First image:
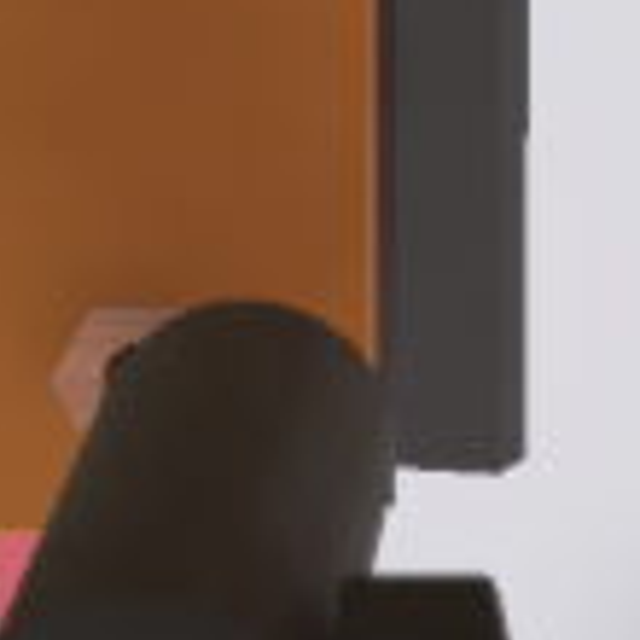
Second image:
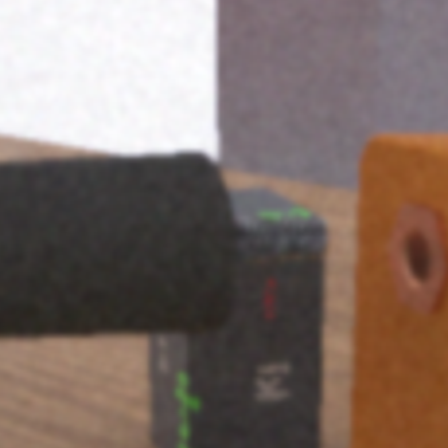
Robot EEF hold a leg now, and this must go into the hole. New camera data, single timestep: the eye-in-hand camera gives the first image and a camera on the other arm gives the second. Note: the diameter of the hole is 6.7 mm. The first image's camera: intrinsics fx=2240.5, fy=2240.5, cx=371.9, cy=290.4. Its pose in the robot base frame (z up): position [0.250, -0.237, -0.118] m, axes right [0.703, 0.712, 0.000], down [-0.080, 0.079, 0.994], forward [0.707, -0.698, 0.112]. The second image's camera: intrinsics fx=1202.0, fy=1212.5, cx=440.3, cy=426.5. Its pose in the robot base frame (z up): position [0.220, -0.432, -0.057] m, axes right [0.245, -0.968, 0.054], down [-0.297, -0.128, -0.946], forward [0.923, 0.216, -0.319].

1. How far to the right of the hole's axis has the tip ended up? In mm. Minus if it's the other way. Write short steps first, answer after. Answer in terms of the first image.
Tip at (258, 412), hole at (138, 381)
Gap along the axis ≈ 8.8 mm
Pushed straight in, it lands at (263, 396)
Its miss has a component of 124.8 px to the right
Scale that way ≈ 11.18 px/mm
Offset = 124.8 / 11.18 = 11.2 mm
=> 11.2

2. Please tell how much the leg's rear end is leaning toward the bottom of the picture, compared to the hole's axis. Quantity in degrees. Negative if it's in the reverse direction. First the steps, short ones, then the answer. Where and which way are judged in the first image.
Tip at (258, 412)
50 mm back along its center line: (213, 545)
If it were straight, that would be at (216, 544)
The difference has a component of 1.1 px toward the bottom of the picture
At about 15.48 px/mm, that's 1.1 / 15.48 = 0.1 mm
Its rear end leans asin(0.1 / 50) = 0° that way
=> 0
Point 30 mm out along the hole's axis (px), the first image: (96, 441)
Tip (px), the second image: (320, 236)
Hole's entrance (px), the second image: (415, 258)
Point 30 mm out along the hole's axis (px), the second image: (204, 271)
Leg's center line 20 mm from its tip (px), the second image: (182, 243)
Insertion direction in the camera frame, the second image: [0.85, -0.12, 0.51]
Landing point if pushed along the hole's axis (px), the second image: (376, 233)
